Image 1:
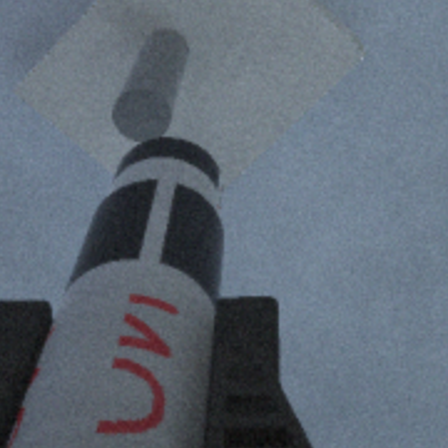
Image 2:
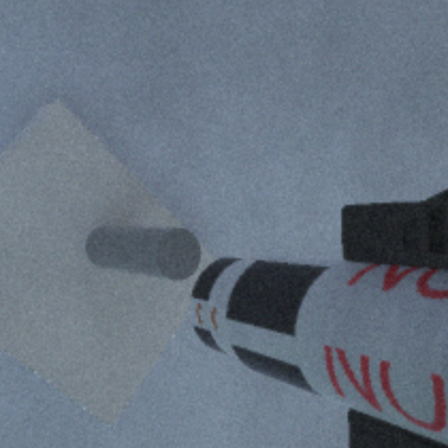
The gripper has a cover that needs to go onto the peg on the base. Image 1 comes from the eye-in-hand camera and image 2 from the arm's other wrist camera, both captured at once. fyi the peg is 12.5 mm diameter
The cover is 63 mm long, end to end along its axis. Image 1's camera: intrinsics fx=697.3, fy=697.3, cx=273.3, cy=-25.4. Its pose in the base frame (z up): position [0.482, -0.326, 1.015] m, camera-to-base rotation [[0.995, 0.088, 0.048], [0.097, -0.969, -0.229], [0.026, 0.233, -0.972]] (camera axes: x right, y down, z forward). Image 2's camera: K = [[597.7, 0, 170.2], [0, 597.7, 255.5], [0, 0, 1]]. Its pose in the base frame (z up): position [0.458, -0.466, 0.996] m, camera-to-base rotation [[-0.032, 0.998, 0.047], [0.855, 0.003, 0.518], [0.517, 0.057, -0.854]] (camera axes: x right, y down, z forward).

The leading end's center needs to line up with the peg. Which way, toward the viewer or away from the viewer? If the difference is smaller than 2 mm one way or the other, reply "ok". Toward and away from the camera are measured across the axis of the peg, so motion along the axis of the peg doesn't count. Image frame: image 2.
ok
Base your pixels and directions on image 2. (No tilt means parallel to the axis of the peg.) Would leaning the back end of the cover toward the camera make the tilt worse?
Yes
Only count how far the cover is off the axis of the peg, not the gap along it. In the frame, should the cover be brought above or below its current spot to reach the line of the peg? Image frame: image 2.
Above
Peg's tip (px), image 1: (141, 115)
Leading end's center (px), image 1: (169, 183)
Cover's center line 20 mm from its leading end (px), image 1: (152, 259)
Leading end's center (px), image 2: (231, 304)
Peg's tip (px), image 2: (179, 254)
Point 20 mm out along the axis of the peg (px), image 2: (230, 259)
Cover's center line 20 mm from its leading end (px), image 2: (295, 318)
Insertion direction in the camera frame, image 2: [-0.52, -0.06, 0.85]
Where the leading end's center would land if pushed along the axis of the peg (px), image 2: (171, 291)
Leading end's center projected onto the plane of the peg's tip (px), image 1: (182, 126)
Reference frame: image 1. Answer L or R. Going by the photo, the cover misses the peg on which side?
R
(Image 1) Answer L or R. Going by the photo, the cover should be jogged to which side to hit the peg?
L
